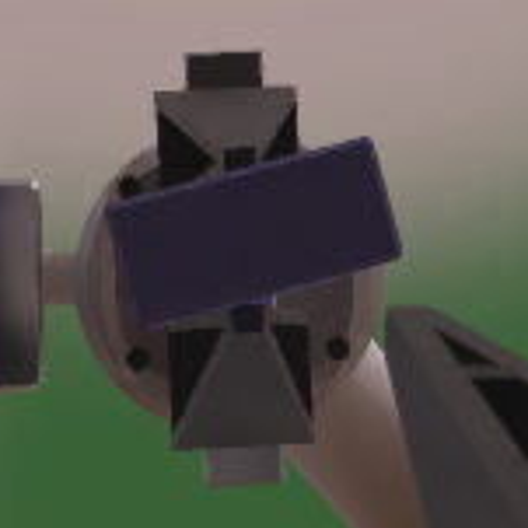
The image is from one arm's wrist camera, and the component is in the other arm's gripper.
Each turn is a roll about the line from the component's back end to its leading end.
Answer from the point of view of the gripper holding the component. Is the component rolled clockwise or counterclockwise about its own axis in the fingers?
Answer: clockwise
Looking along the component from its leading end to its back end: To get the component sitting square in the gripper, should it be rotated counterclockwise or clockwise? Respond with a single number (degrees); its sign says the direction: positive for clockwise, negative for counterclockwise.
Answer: +12.3
